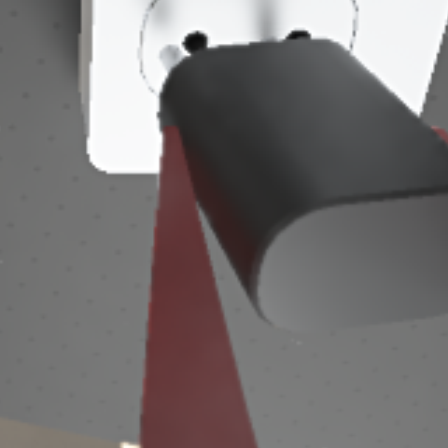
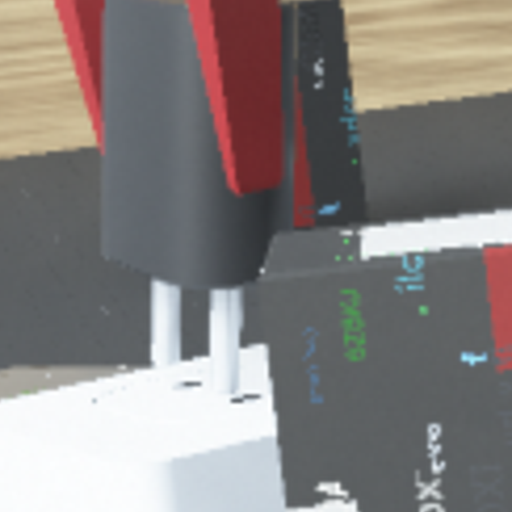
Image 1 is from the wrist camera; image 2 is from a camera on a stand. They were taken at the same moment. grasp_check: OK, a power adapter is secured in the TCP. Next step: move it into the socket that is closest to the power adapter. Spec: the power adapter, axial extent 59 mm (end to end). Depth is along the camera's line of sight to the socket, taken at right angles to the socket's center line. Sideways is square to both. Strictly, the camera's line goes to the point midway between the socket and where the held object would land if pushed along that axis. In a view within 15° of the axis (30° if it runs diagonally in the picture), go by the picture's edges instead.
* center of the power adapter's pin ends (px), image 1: (218, 49)
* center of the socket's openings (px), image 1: (246, 41)
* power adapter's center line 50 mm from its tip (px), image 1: (352, 220)
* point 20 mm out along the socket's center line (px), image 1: (276, 105)
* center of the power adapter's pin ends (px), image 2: (194, 378)
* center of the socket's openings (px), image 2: (216, 391)
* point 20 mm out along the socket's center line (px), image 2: (199, 261)
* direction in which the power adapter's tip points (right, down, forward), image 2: [-0.04, 0.98, 0.19]
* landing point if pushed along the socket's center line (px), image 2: (196, 388)
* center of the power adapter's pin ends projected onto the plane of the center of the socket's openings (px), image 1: (216, 44)

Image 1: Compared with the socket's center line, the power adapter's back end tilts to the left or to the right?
right

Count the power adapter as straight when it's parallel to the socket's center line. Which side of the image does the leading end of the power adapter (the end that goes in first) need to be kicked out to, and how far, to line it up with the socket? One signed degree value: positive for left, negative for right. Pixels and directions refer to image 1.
-9°

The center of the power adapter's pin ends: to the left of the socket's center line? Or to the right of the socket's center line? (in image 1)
left

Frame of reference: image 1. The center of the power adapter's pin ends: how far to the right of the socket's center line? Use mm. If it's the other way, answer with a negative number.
-5.2

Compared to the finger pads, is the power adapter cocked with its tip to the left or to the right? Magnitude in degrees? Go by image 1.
left, 9°

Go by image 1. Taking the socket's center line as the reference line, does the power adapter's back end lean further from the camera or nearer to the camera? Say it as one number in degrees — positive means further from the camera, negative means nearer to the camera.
-1

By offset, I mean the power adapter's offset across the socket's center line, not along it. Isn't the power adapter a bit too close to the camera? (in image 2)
No

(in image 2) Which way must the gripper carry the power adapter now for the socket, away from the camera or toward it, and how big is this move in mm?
Toward the camera, 4.7 mm.
